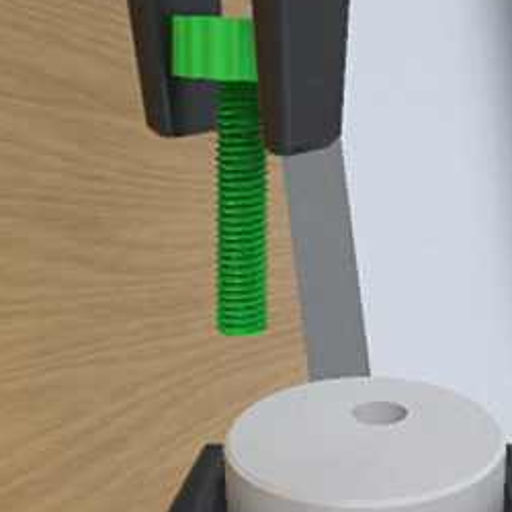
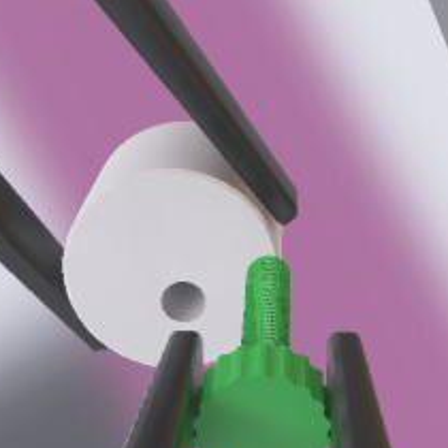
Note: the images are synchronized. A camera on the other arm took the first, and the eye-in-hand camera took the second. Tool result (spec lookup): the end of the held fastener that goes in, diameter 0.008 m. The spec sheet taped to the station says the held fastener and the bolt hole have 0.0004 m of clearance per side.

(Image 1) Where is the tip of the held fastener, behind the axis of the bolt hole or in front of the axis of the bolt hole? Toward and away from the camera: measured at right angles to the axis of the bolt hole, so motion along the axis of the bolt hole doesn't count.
Behind

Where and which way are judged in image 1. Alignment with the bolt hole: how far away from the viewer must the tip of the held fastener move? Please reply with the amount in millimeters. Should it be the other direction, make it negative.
-2

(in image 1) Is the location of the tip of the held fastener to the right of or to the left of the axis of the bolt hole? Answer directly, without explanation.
Left

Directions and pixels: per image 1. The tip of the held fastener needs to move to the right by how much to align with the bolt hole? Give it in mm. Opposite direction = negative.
21

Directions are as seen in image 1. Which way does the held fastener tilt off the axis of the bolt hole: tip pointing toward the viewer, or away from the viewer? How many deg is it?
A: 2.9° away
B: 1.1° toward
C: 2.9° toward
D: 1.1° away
C

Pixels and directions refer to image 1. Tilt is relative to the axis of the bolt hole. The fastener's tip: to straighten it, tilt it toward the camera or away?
Away, by 2.9°.
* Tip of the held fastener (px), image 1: (241, 329)
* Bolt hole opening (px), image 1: (379, 412)
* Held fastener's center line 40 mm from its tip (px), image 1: (242, 60)
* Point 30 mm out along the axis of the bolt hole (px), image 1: (378, 225)
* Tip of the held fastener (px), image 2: (268, 273)
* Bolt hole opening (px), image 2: (183, 302)
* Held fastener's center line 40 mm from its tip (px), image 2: (262, 408)
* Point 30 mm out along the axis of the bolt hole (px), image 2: (165, 382)
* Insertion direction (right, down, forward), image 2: [-0.01, -0.29, 0.96]
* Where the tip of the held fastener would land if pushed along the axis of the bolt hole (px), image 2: (270, 243)
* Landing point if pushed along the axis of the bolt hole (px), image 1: (245, 411)

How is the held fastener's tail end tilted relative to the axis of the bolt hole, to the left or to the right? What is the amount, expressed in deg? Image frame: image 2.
Right, 0.8°
